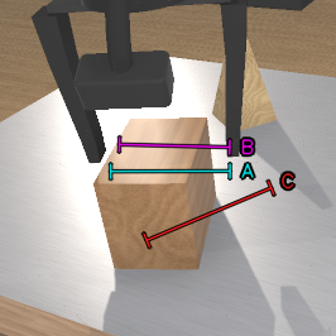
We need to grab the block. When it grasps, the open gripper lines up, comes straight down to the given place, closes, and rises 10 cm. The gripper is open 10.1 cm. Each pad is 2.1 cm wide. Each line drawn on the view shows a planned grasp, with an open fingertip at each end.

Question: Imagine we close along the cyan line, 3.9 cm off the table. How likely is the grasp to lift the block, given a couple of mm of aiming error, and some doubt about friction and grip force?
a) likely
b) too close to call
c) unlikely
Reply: a
